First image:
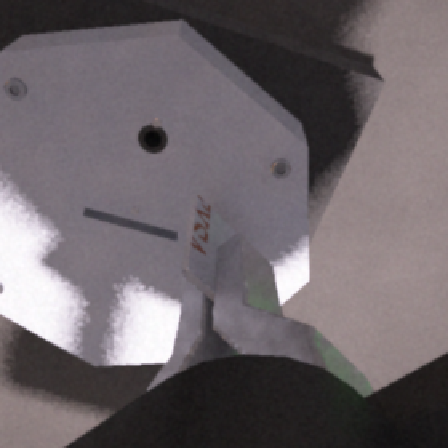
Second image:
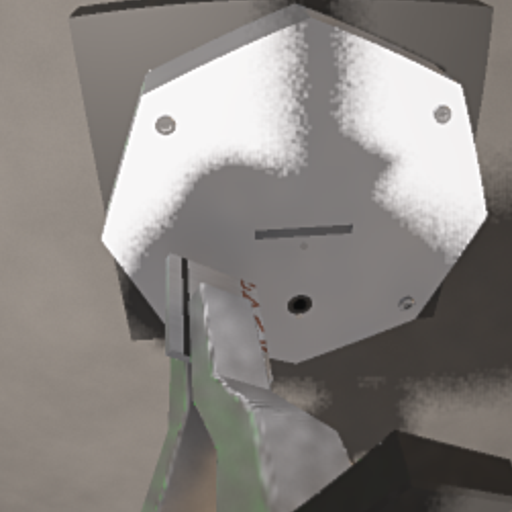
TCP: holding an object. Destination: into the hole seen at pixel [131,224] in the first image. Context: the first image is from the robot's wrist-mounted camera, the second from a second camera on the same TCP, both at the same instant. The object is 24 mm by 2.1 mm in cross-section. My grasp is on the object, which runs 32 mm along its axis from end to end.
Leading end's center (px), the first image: (228, 229)
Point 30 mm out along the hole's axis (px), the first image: (110, 294)
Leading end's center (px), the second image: (212, 271)
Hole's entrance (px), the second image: (304, 231)
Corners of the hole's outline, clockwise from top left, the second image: (255, 230), (352, 224), (351, 233), (255, 239)
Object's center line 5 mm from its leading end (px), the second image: (213, 284)
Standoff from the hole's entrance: 3 mm
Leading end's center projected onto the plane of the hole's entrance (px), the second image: (211, 264)
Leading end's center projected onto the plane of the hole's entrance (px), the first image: (228, 223)
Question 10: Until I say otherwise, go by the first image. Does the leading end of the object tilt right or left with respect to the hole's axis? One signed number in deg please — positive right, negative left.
0
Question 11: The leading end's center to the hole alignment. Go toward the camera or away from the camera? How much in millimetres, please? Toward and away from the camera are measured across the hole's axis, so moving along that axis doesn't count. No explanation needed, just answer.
Away, 5 mm
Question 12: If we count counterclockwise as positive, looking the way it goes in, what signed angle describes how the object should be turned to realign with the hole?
31°
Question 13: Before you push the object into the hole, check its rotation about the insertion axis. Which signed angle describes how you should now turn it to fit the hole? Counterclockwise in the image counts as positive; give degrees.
+31°
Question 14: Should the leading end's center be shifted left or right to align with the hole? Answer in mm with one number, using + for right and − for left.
-24
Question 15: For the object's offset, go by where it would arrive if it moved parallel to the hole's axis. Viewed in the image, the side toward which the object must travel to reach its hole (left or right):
Left
